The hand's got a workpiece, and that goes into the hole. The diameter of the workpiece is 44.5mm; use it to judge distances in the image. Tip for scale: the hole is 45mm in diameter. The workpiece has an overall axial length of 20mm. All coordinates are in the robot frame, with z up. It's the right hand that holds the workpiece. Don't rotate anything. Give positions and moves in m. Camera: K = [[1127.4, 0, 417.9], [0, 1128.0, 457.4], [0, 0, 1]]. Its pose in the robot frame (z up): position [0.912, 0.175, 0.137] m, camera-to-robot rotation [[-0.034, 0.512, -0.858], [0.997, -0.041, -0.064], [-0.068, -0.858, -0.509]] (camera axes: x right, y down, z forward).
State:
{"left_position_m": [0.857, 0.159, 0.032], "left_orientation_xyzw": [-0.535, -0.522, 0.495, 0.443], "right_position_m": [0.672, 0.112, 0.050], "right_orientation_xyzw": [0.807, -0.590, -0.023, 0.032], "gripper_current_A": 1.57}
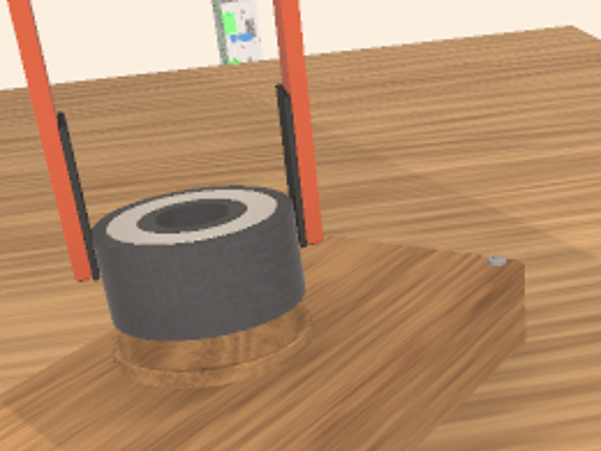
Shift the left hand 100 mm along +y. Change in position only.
[0.000, 0.100, 0.000]
